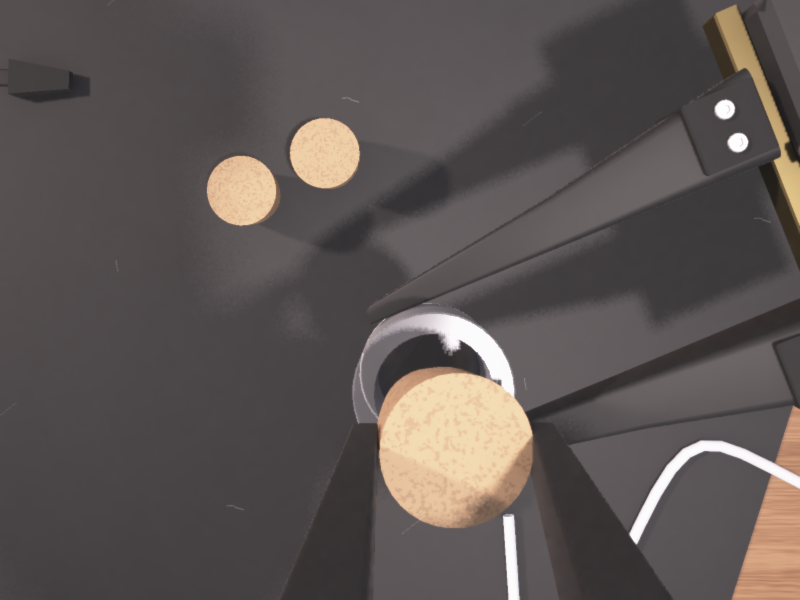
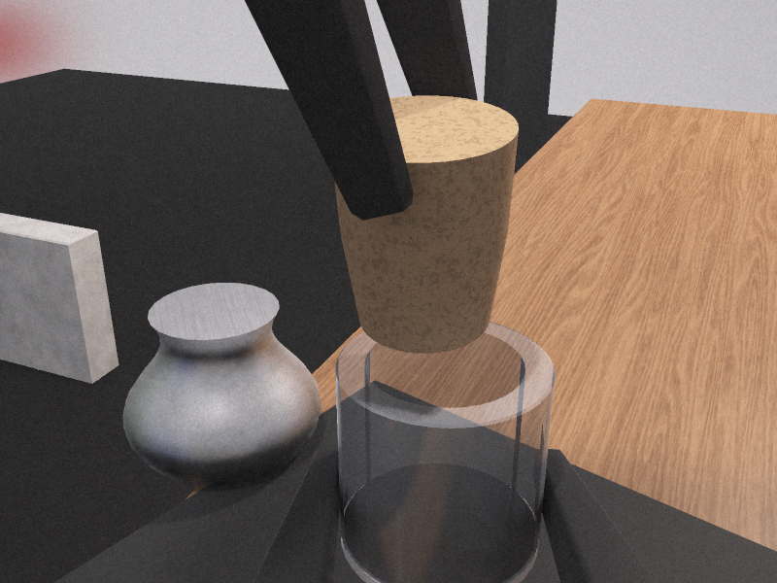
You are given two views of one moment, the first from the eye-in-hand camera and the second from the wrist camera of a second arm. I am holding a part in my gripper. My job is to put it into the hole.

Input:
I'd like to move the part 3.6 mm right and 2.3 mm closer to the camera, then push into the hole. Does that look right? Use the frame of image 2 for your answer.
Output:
Not yet. Tilt the part's back end 6 deg farther from the camera, pivoting on its leading end. Then make that move, and push it straight in.
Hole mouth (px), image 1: (433, 393)
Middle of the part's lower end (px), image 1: (430, 418)
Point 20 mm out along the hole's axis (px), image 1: (437, 409)
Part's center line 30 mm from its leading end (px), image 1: (454, 447)
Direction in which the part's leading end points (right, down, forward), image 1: [-0.11, -0.04, 0.99]
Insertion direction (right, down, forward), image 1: [0.00, -0.05, 1.00]
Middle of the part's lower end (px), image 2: (424, 315)
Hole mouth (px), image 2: (444, 363)
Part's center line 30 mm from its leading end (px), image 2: (423, 146)
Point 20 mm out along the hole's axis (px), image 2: (448, 254)
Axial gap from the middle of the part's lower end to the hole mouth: 7.8 mm
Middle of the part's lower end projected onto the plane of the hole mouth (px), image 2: (423, 356)
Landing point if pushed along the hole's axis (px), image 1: (429, 411)

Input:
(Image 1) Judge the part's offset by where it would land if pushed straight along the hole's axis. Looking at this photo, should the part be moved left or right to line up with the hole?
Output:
It should be moved right.
